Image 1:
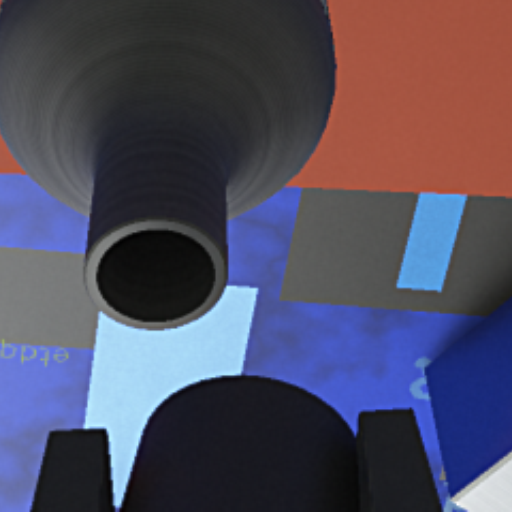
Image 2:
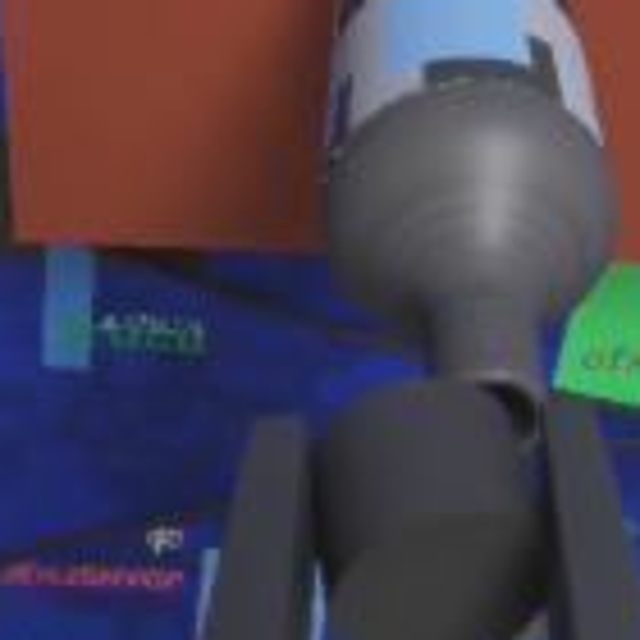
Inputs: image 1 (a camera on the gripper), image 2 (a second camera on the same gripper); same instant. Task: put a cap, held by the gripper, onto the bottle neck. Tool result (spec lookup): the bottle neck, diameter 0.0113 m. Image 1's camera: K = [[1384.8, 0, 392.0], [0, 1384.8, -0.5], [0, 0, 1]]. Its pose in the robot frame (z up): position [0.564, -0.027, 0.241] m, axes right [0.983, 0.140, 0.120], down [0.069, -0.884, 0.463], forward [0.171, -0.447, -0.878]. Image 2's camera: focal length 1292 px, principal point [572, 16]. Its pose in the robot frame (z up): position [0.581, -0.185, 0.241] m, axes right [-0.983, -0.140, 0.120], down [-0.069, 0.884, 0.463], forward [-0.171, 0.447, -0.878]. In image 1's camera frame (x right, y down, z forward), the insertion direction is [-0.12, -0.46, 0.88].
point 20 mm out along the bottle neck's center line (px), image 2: [504, 609]
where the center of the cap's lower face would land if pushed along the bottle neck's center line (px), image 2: [408, 355]
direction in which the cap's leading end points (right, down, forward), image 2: [-0.29, -0.46, 0.84]
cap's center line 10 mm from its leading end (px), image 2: [435, 554]
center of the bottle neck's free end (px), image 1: [156, 276]
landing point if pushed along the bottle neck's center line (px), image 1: [247, 353]

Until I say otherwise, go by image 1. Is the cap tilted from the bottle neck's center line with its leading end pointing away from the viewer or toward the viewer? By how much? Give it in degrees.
0.1° away

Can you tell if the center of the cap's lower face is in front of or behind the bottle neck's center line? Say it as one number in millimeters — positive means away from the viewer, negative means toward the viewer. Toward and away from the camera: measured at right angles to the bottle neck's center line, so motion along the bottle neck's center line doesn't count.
+8

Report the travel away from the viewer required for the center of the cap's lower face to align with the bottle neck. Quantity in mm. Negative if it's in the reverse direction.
-8

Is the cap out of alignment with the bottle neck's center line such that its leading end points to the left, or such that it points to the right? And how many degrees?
10.1° right

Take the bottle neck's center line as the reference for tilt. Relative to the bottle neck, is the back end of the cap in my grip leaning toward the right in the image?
No
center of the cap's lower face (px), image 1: [251, 457]
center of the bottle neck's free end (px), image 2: [488, 421]
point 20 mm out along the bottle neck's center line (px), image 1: [147, 469]
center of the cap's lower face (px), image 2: [410, 454]
